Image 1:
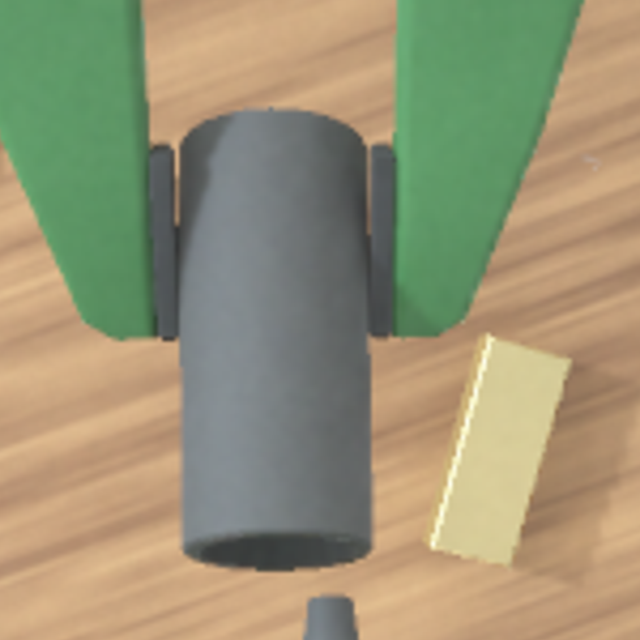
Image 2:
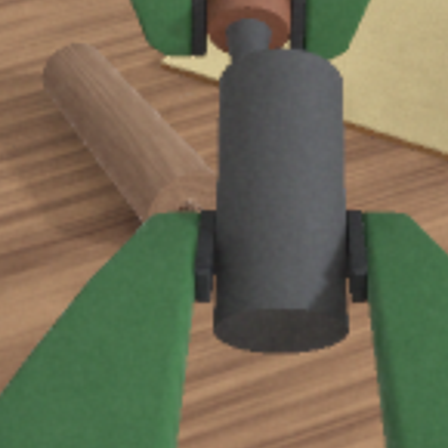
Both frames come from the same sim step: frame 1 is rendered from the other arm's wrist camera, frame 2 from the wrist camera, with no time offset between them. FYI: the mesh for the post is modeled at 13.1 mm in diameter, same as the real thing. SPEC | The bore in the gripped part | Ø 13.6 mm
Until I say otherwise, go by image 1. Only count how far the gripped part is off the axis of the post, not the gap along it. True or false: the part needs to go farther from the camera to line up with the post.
True

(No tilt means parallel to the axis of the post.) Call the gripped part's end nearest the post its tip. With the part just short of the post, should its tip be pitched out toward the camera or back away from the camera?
Back away from the camera

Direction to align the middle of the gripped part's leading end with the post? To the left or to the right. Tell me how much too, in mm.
4.6 mm right

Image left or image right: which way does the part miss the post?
Image left

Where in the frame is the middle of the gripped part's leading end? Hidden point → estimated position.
[277, 552]

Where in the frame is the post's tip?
[330, 598]

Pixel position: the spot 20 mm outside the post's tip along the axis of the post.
[327, 376]

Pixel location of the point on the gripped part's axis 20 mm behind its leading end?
[274, 326]

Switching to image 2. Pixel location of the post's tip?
[247, 84]

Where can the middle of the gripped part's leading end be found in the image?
[281, 81]

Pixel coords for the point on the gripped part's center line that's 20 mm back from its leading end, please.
[281, 216]

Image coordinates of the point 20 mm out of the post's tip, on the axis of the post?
[245, 209]

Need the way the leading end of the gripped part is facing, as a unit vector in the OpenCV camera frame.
[0.00, -0.92, 0.39]

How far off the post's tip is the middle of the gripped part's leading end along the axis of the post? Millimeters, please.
3.3 mm

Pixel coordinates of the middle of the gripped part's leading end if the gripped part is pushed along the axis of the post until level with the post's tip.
[281, 61]

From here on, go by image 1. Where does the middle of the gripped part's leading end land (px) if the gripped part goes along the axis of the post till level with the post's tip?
[278, 591]
